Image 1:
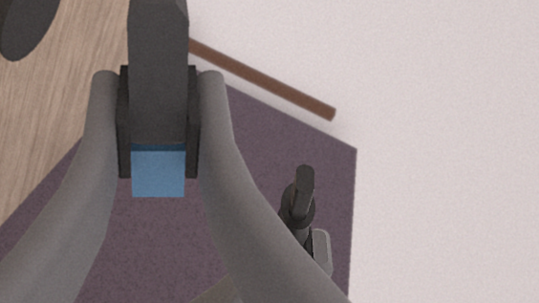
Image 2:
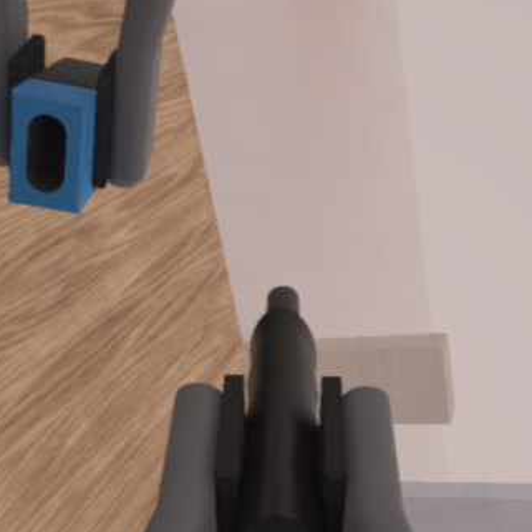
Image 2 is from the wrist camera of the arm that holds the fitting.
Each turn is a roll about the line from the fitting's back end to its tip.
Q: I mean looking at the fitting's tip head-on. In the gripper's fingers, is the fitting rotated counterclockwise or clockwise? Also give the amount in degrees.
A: 4° clockwise

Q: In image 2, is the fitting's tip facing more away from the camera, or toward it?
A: Away

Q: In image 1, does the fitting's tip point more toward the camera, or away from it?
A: Toward
